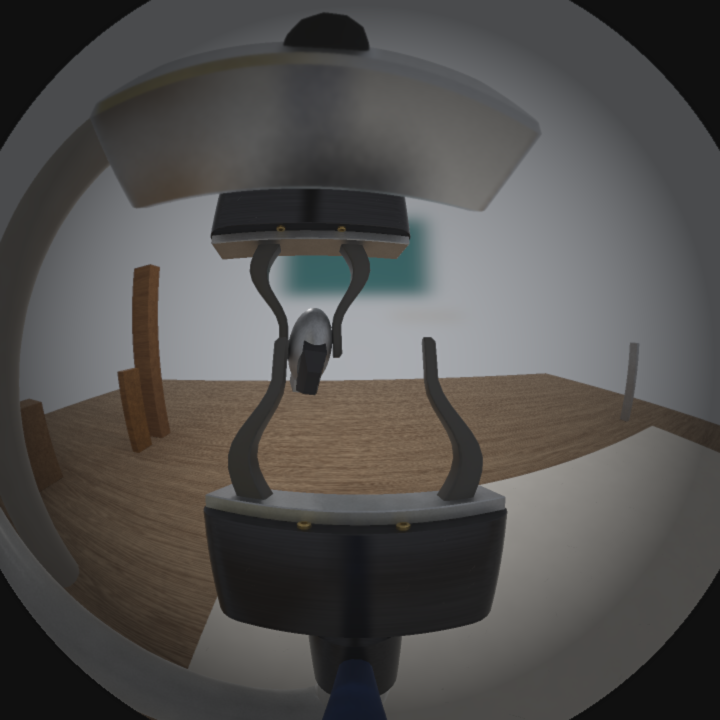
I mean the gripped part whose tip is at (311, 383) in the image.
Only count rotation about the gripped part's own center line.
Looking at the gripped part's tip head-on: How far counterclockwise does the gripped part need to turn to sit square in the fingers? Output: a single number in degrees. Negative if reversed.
11.6

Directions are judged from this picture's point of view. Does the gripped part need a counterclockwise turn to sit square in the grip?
yes
